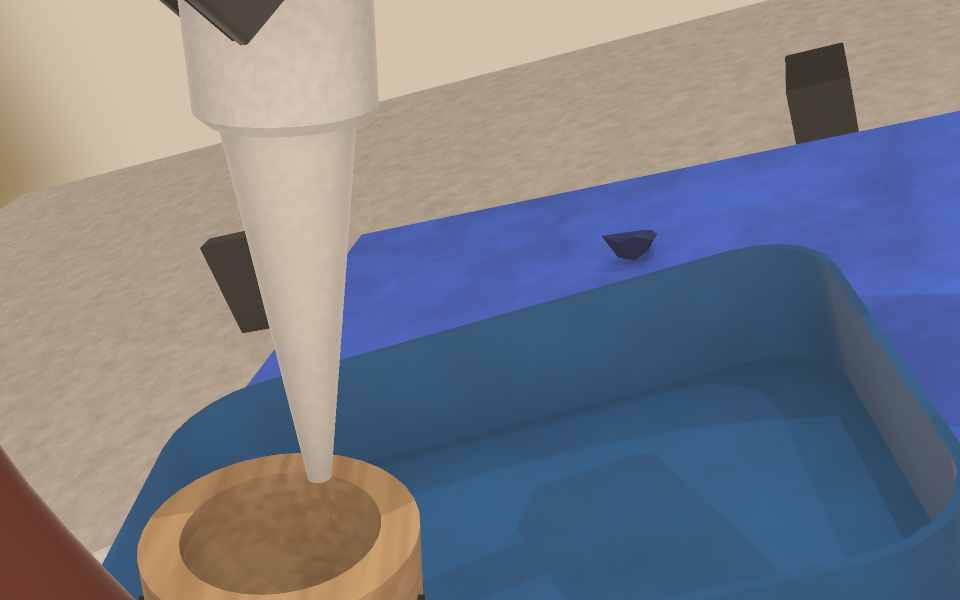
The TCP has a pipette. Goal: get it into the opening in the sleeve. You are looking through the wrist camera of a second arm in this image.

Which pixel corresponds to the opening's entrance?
(281, 528)

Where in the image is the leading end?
(319, 476)

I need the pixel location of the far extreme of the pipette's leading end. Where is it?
(318, 469)

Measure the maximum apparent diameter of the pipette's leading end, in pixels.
24

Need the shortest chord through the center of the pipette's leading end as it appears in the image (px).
13

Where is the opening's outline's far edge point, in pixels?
(278, 473)

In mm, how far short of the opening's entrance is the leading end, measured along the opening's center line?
3.0 mm

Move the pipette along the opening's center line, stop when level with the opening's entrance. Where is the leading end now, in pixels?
(321, 501)

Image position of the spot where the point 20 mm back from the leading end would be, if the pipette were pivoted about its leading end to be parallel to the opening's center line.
(302, 288)

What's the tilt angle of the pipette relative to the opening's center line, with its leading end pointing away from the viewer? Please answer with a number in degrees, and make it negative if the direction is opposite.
0.2

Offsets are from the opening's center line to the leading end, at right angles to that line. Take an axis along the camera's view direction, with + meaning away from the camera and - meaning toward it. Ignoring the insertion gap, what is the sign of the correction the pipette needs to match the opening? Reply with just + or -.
-

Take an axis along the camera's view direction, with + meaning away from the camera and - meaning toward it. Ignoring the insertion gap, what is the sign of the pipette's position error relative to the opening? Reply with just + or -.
+
